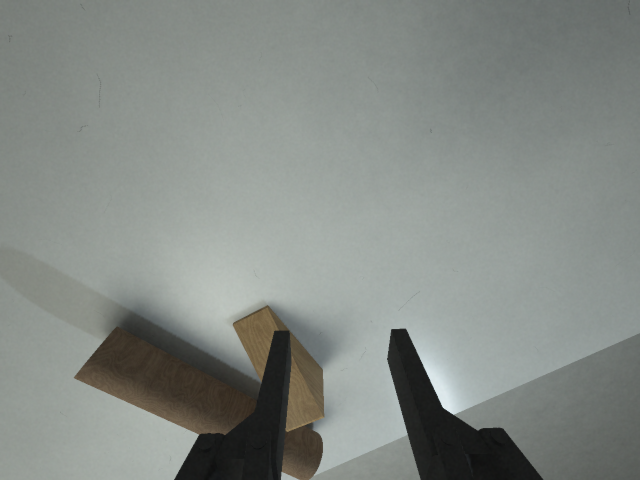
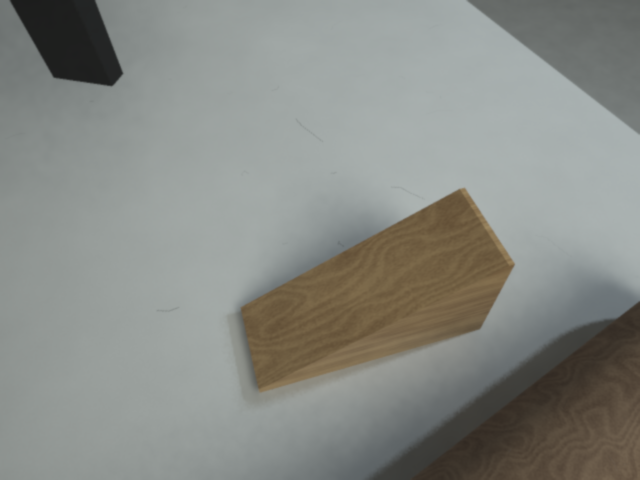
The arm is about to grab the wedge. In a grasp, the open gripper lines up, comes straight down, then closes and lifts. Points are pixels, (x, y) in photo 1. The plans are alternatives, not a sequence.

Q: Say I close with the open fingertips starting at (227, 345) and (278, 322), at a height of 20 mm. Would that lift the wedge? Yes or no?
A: No

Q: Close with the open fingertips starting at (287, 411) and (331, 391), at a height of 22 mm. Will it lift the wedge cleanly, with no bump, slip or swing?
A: Yes

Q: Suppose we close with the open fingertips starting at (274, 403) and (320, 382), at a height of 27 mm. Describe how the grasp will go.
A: It's held firmly, and lifts cleanly.

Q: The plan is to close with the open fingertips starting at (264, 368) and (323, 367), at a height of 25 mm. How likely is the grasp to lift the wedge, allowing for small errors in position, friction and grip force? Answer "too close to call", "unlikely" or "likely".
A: unlikely

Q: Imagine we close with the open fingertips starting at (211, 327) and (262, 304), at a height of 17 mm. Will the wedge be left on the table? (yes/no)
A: yes

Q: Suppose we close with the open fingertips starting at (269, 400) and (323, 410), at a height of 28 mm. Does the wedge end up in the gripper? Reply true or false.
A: false

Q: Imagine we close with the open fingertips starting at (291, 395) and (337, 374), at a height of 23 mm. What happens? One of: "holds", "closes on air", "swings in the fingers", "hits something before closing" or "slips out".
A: hits something before closing

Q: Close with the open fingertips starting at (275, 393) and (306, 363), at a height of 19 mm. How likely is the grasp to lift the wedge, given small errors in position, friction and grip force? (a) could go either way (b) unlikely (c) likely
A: a
